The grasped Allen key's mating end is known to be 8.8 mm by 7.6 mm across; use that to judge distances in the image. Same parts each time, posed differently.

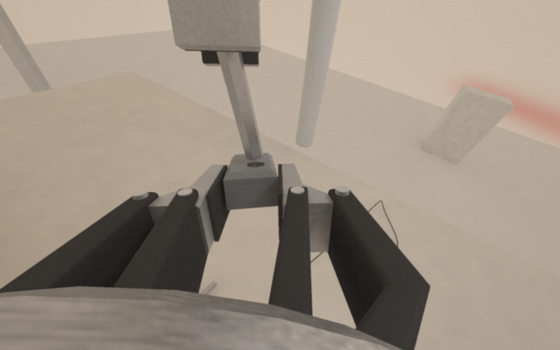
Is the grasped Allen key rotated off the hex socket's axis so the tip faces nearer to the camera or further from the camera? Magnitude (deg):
Further, 9.9°
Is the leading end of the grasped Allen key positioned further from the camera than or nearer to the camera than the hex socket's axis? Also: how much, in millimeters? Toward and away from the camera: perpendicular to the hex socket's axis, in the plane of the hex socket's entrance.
Further, 3.7 mm
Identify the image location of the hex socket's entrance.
[255, 164]
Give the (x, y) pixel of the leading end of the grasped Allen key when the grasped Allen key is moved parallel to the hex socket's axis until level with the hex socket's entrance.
[255, 162]
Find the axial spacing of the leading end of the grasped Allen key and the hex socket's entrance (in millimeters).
2.9 mm

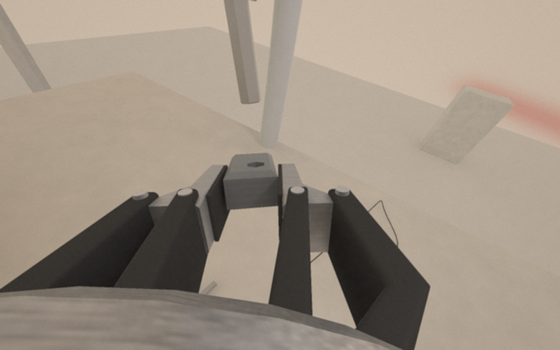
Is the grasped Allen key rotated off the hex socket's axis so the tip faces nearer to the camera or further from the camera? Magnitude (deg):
Further, 5.8°
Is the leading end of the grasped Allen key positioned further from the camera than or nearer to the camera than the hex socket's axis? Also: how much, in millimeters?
0.0 mm
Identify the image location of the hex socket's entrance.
[255, 164]
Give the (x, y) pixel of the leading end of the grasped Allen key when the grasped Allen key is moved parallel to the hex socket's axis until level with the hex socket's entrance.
[255, 164]
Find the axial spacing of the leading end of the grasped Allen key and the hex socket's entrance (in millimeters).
26.5 mm

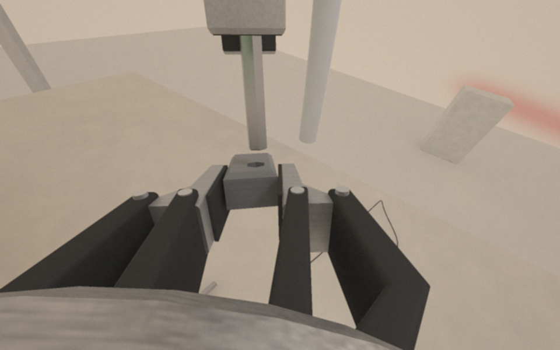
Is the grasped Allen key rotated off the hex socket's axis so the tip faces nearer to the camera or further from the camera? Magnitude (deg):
0.0°
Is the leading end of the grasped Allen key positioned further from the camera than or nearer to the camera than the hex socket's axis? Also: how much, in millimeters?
Further, 0.9 mm
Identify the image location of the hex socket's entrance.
[255, 164]
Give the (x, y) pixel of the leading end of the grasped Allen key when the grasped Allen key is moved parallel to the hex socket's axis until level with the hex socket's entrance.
[258, 163]
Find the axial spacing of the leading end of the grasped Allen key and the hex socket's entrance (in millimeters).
7.0 mm

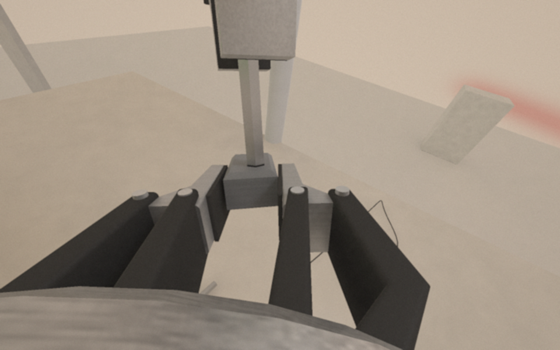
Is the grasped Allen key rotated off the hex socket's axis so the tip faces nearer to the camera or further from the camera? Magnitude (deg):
Nearer, 0.1°
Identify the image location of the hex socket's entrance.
[255, 164]
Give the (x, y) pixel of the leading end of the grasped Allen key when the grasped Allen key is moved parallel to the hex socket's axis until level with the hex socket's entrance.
[255, 164]
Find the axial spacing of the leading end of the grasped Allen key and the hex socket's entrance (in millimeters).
0.3 mm

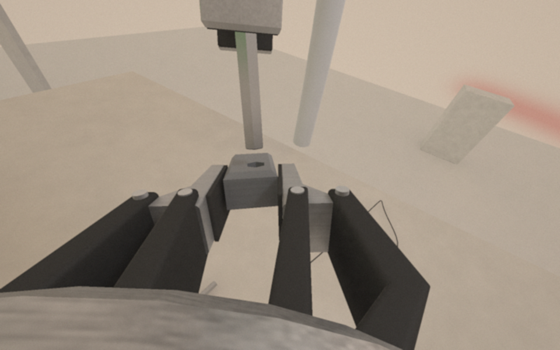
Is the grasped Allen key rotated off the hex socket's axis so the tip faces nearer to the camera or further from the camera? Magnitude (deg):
Nearer, 0.1°
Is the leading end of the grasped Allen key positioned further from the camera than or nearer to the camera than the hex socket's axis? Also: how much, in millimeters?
0.0 mm
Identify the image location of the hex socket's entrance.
[255, 164]
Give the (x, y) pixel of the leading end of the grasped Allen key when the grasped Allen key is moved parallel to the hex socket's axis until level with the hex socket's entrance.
[255, 164]
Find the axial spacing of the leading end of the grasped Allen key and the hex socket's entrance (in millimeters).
7.6 mm

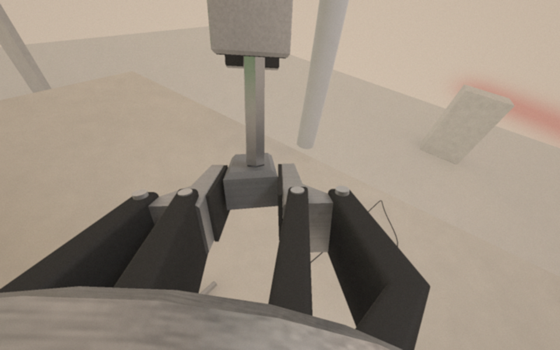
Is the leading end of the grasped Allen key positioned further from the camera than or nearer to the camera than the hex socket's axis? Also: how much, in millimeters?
Nearer, 2.1 mm
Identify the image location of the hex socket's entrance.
[255, 164]
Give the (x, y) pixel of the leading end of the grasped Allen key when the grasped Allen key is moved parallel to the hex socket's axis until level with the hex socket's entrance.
[255, 165]
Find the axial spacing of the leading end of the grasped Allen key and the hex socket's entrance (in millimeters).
0.9 mm

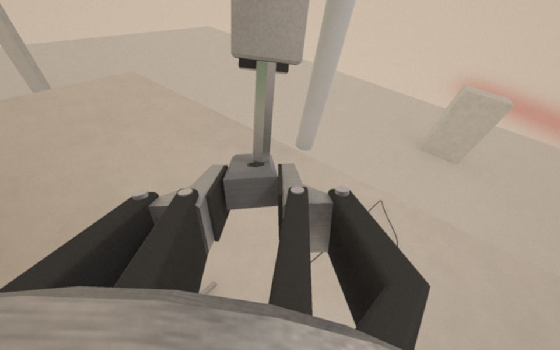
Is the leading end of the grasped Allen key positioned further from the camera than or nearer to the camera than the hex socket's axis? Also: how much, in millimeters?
Further, 4.0 mm
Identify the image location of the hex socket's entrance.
[255, 164]
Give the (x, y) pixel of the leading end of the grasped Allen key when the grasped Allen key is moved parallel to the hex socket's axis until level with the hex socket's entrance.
[260, 161]
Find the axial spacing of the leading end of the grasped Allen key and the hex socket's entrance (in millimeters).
0.5 mm
